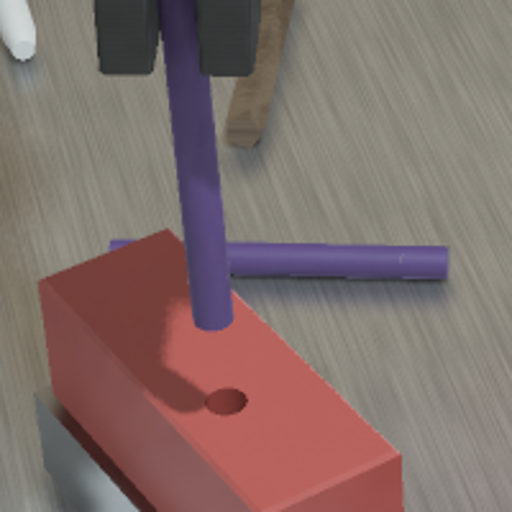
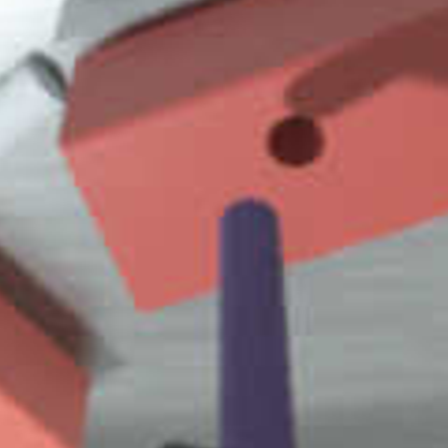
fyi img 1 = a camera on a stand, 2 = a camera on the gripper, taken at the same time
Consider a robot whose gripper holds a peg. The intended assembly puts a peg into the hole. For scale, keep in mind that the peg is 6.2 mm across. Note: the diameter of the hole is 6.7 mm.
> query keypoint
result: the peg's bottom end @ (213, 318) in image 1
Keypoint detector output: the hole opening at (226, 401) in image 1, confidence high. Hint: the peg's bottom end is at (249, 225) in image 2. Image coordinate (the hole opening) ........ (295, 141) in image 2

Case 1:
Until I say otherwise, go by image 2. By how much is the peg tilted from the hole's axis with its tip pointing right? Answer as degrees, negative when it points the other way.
0
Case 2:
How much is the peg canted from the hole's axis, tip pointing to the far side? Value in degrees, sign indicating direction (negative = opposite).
0
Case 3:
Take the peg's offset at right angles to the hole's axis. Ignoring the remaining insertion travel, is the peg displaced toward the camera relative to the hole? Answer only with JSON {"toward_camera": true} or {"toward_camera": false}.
{"toward_camera": true}
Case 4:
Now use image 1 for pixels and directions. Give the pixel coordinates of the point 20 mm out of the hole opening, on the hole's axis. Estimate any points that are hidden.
(216, 300)
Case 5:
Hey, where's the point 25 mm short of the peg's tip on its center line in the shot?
(199, 183)
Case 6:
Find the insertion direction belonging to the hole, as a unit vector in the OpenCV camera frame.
[0.03, 0.81, 0.58]
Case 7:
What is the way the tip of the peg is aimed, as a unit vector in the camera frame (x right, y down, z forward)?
[0.04, 0.82, 0.58]
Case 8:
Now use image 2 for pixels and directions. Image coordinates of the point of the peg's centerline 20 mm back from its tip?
(253, 338)
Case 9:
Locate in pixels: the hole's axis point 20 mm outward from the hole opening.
(303, 232)
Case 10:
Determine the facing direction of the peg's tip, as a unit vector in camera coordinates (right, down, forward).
[0.00, -0.43, 0.90]
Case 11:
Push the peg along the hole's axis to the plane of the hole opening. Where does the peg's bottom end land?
(247, 131)
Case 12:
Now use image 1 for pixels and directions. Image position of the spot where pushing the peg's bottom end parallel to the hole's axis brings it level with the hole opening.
(223, 425)
